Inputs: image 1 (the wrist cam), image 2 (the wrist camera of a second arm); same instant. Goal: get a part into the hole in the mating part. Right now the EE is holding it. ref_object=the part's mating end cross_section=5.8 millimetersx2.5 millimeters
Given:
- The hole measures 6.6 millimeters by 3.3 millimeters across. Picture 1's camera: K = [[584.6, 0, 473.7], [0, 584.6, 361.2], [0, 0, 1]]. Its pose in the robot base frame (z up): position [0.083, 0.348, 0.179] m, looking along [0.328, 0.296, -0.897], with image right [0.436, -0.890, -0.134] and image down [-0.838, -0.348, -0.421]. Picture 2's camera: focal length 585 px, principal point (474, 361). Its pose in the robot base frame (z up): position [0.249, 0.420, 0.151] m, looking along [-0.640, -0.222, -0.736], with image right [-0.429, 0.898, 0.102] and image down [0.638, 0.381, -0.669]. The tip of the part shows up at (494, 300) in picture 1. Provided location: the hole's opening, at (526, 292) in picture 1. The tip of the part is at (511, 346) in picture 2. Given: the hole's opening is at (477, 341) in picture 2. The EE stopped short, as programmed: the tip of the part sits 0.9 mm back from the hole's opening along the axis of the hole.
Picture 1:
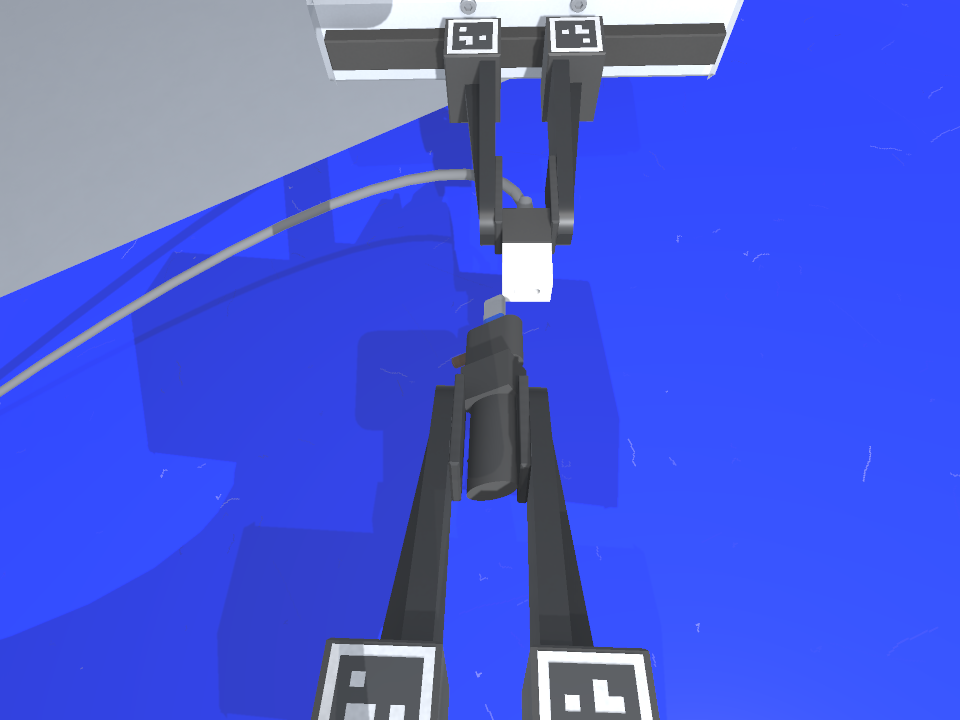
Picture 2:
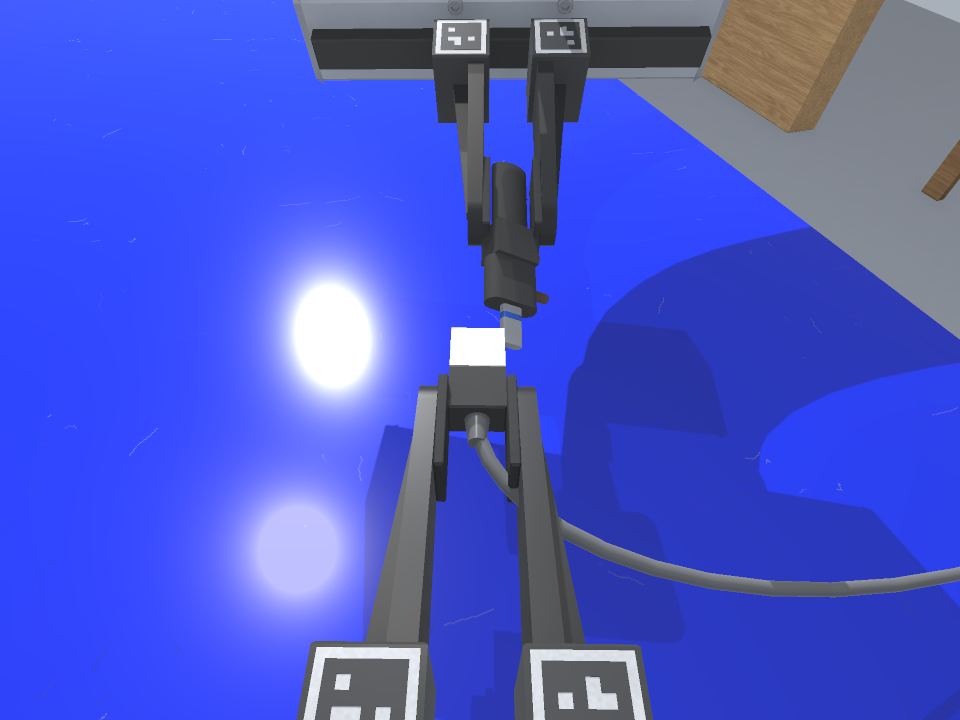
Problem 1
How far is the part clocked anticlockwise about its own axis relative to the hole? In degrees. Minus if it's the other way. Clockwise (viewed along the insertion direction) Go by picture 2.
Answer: 30
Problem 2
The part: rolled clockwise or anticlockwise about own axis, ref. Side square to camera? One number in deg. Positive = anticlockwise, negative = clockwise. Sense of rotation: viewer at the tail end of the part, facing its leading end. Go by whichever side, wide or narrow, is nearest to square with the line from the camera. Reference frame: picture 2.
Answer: 34
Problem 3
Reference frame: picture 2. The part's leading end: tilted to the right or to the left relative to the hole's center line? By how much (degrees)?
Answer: 1 deg left
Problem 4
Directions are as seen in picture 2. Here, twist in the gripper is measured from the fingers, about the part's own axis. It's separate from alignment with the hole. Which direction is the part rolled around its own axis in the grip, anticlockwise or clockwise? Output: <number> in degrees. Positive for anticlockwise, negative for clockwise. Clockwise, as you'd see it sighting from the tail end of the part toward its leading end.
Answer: 31
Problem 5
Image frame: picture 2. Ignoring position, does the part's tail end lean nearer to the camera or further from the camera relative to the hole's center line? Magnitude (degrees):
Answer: 18 deg nearer
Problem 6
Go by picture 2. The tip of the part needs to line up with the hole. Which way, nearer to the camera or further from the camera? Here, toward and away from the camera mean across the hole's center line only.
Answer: nearer
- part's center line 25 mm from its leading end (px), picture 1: (493, 371)
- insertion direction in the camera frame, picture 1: [0.02, -0.91, 0.42]
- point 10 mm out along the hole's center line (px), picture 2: (478, 313)
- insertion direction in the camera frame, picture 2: [-0.01, 0.74, -0.68]
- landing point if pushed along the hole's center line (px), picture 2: (511, 349)
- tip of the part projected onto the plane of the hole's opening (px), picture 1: (494, 297)
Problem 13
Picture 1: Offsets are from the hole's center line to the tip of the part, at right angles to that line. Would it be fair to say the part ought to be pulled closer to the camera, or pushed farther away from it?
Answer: pulled
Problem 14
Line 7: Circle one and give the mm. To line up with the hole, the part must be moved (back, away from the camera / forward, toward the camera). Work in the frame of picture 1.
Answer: Forward, toward the camera, 2.3 mm
